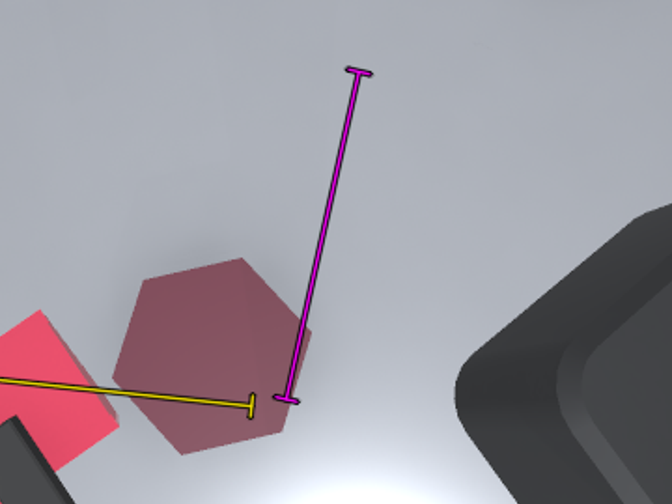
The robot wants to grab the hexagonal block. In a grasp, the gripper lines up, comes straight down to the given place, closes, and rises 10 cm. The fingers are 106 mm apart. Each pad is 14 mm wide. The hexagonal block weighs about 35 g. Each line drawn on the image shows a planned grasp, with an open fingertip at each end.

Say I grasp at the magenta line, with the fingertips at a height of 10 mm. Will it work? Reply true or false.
false
